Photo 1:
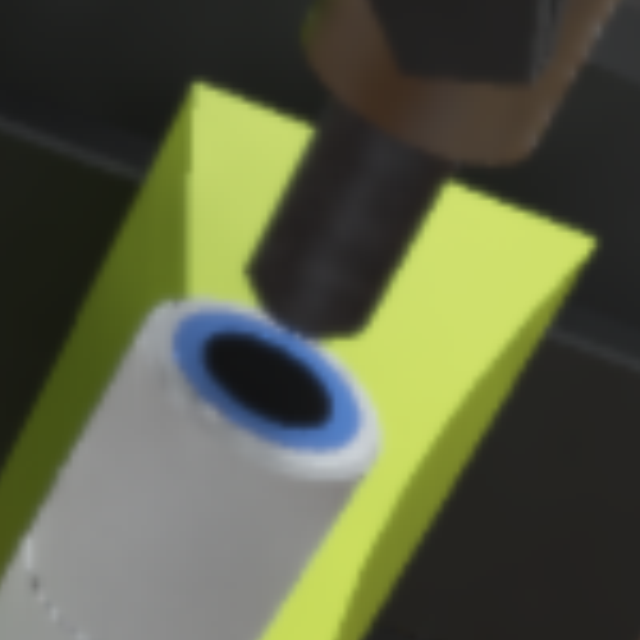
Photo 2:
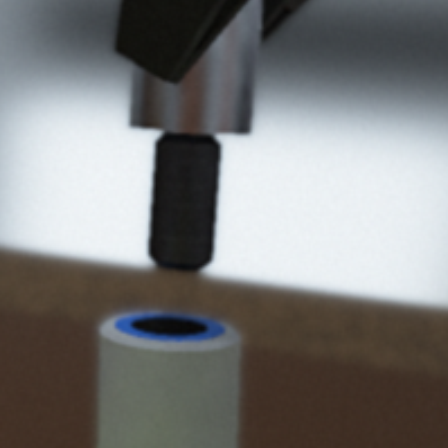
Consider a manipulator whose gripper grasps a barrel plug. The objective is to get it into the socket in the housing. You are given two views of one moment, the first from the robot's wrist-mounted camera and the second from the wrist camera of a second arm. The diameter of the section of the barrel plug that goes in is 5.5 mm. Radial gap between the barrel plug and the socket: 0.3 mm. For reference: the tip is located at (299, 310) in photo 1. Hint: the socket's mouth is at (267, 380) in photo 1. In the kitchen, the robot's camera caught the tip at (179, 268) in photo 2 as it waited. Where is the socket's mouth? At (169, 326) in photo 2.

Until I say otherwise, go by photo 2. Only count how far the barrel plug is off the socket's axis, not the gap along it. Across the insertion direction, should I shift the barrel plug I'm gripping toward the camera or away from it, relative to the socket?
I should shift it toward the camera.

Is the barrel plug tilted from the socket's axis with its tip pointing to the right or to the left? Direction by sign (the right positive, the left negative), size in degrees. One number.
-3

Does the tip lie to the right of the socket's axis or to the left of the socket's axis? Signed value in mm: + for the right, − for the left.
0.7
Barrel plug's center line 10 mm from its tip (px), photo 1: (408, 104)
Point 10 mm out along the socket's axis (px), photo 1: (381, 188)
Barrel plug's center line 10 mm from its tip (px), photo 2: (188, 144)
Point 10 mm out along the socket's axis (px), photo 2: (171, 202)
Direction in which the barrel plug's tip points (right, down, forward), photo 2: [-0.05, 1.00, 0.08]
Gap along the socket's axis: 4.5 mm
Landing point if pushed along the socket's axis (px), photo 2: (178, 322)
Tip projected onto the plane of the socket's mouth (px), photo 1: (249, 394)
